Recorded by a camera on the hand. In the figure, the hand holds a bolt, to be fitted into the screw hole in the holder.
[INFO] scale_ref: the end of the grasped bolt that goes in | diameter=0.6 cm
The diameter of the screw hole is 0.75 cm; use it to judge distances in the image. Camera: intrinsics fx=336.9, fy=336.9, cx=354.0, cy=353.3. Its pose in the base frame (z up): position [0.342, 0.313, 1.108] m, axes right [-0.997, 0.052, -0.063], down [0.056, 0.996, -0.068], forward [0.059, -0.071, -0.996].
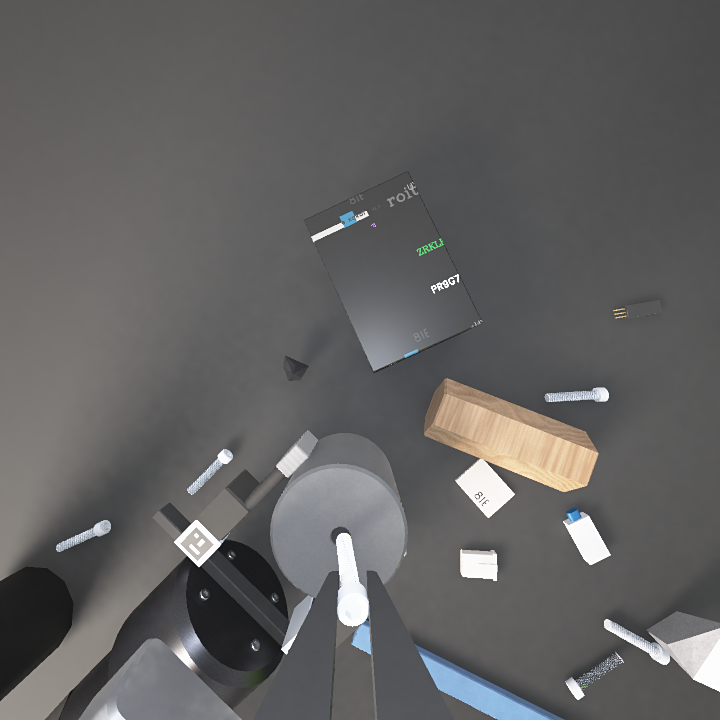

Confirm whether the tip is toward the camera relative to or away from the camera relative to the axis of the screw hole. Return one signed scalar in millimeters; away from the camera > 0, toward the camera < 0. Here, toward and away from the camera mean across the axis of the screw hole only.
0.7
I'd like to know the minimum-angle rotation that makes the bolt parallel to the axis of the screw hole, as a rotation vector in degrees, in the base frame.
[0, 7, 0]
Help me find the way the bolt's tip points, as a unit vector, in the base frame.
[0.17, -0.06, -0.98]
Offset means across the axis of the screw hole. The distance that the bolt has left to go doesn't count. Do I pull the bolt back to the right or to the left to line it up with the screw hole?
left
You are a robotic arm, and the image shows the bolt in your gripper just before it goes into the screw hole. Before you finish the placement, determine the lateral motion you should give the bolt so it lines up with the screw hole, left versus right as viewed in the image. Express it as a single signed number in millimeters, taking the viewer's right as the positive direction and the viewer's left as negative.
-1.4 mm
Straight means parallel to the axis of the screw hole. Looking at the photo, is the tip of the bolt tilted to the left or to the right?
To the left.
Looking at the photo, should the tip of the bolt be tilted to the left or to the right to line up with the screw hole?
To the right.
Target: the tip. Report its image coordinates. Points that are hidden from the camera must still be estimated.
(343, 539)
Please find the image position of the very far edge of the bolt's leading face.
(343, 547)
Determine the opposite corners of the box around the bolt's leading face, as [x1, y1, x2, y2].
[336, 532, 351, 547]
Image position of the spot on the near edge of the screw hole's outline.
(341, 527)
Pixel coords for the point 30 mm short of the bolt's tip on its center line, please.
(351, 592)
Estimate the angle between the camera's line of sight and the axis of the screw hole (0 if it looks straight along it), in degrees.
28°
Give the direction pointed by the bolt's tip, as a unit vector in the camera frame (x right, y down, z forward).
[-0.11, 0.02, 0.99]
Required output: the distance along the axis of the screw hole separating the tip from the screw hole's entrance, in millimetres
0.5 mm
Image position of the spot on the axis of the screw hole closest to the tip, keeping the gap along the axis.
(340, 537)
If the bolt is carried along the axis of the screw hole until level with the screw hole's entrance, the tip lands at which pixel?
(343, 539)
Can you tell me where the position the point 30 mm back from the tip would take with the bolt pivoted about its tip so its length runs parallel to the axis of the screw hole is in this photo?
(339, 593)
